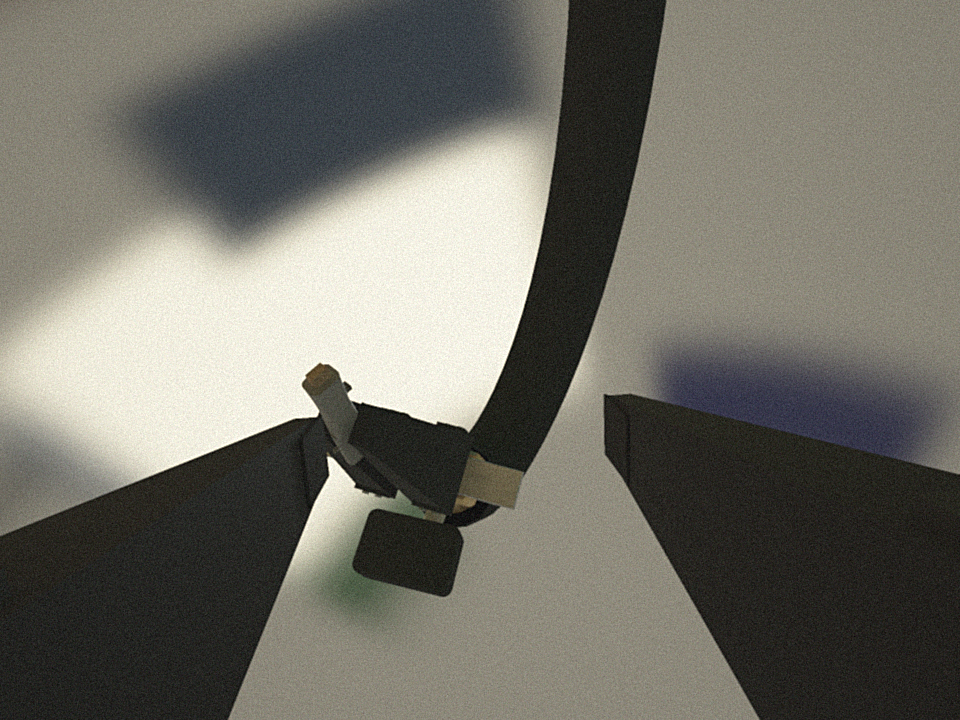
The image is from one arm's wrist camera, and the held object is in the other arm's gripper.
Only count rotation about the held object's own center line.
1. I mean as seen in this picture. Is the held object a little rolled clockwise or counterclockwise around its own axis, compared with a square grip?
Clockwise
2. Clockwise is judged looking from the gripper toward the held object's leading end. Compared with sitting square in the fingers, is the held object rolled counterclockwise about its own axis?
Yes
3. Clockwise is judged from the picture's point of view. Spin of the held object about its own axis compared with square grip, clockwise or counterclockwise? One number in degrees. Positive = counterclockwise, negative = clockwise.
-22
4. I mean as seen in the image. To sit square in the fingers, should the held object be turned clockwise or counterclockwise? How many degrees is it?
22 deg counterclockwise
